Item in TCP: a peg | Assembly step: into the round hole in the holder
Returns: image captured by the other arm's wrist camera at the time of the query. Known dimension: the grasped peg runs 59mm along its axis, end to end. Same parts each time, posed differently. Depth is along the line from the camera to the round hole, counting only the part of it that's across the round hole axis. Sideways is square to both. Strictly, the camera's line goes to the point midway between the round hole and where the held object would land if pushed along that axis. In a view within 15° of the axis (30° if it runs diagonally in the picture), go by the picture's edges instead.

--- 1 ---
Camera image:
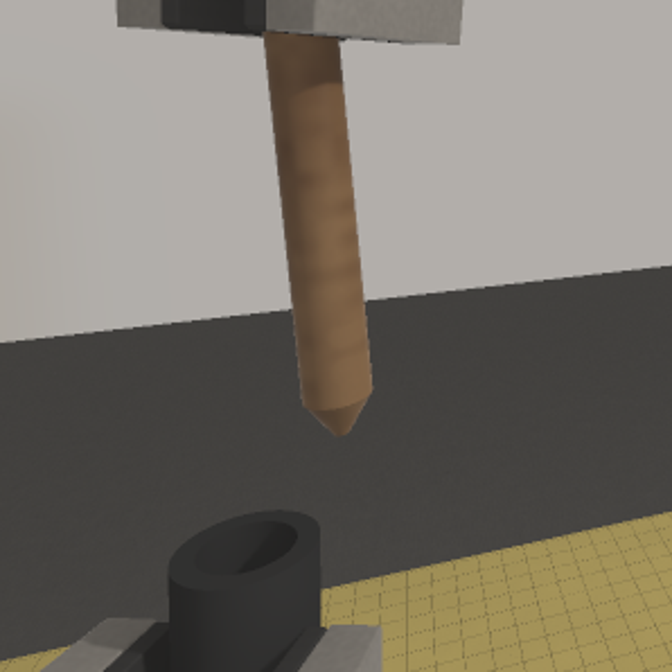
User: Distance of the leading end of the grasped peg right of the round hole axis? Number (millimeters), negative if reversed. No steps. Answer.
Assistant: +9

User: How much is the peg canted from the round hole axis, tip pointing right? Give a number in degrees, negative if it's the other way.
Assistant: +5
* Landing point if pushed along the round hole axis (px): (342, 525)

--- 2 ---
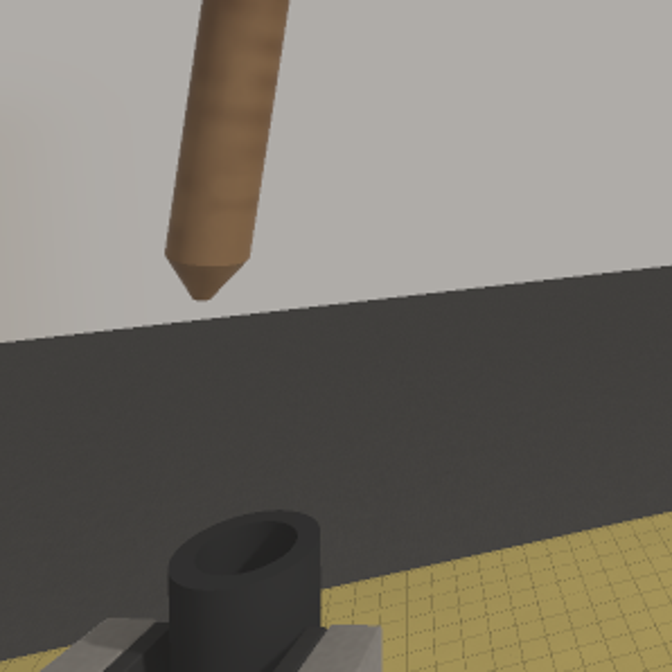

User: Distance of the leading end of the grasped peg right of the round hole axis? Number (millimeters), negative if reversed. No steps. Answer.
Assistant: -3

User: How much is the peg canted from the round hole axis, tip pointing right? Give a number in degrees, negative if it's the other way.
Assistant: -8
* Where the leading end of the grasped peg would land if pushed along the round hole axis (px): (207, 577)

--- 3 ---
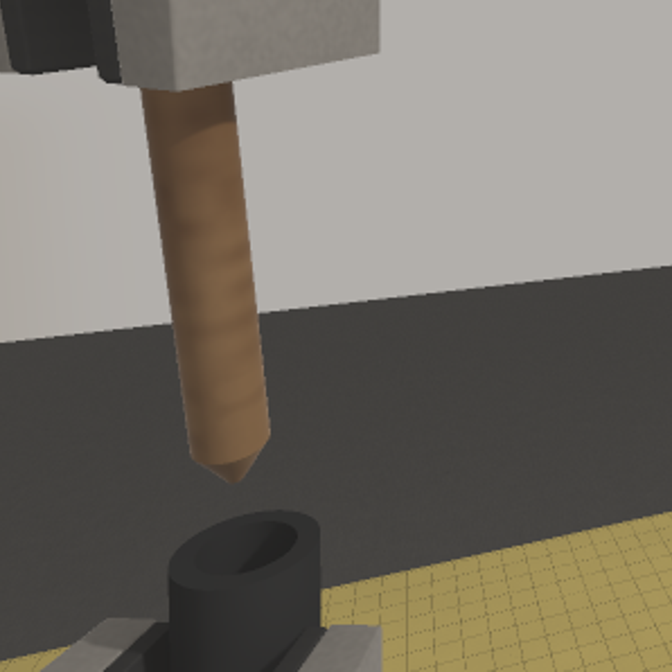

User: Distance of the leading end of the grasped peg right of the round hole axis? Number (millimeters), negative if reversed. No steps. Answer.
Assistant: -1

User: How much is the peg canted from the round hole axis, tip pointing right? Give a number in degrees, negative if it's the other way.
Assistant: +4
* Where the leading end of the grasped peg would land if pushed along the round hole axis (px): (236, 554)

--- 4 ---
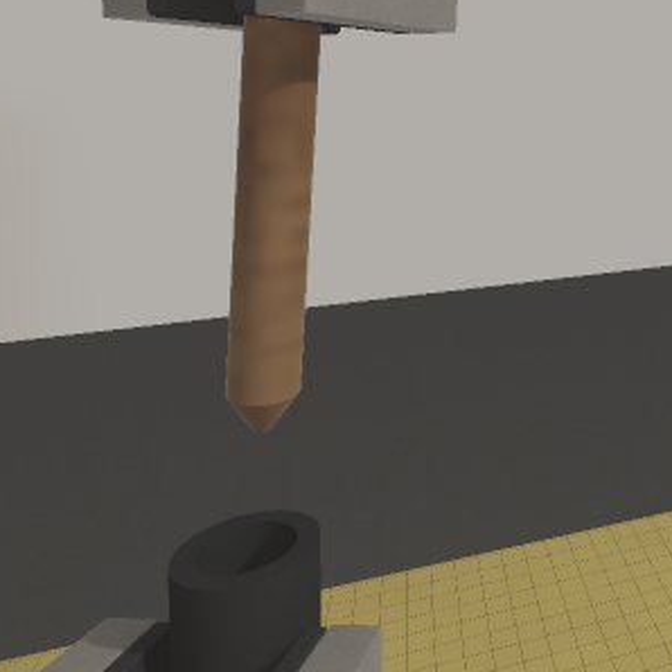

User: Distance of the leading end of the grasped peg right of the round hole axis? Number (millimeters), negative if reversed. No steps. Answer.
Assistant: +2

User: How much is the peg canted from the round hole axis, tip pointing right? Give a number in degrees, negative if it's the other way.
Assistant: -3
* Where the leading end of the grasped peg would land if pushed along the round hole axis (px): (263, 535)

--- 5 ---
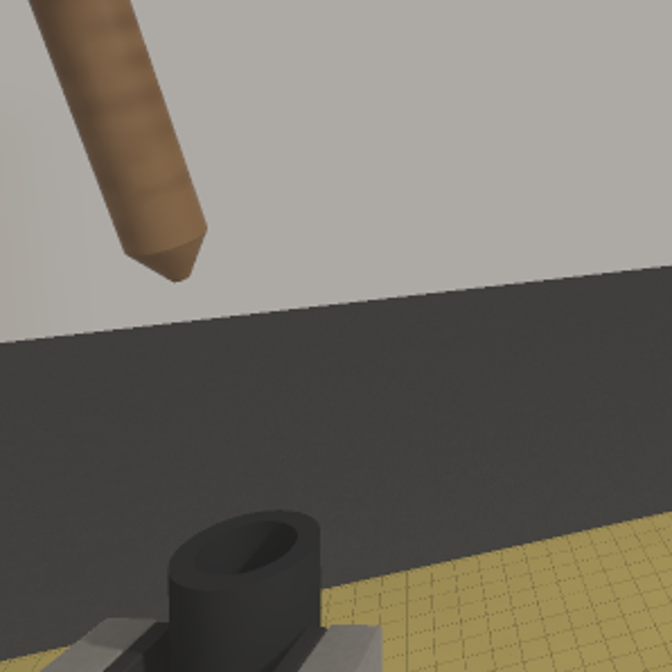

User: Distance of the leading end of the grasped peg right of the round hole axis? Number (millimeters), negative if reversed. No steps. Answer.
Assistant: -5

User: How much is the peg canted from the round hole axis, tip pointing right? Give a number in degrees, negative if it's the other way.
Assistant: +14
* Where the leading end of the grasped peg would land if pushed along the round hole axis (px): (187, 564)

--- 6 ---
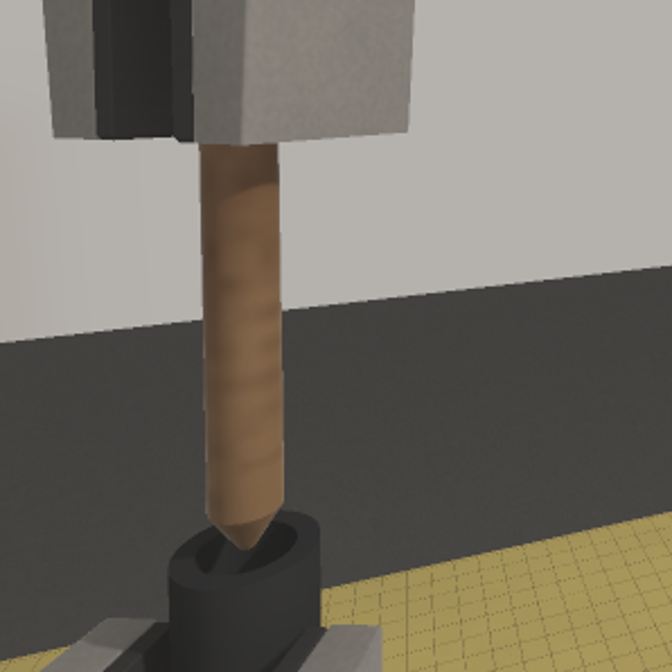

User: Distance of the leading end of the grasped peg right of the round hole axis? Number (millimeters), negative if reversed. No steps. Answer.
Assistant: 0

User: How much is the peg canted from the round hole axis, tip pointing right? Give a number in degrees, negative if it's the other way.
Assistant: 0
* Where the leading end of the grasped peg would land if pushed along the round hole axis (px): (247, 546)

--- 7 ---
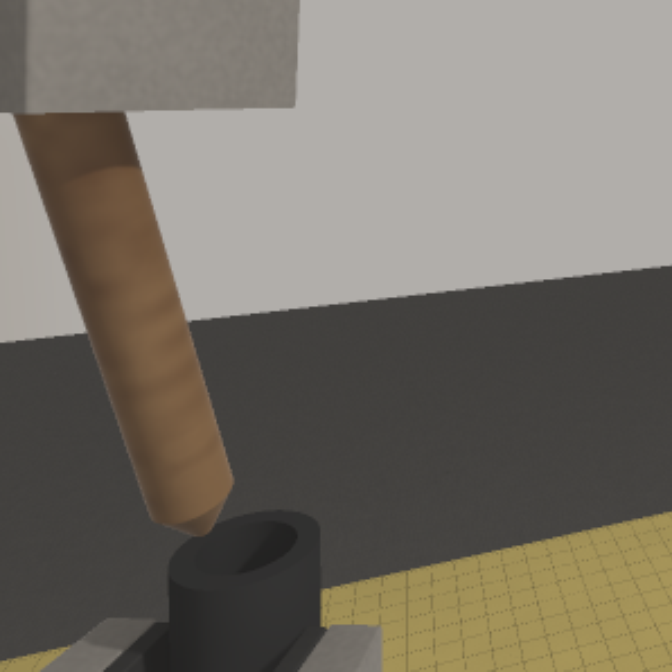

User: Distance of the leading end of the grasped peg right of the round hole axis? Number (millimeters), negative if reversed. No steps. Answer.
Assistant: -4

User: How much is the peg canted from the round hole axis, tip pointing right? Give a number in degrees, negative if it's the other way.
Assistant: +11
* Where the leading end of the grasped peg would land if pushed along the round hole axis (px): (204, 574)

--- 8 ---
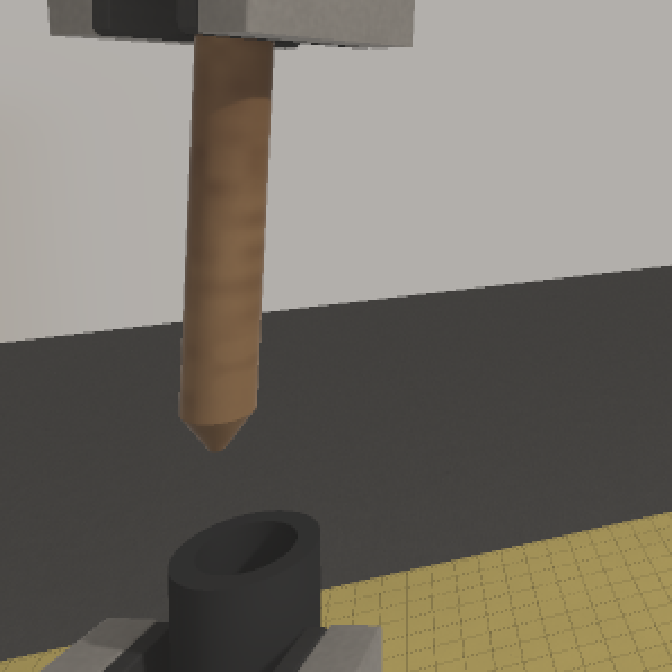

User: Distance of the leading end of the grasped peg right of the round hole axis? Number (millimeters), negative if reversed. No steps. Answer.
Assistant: -3

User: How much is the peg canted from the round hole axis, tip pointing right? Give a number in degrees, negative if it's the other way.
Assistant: -3
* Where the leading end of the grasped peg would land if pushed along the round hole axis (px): (218, 538)
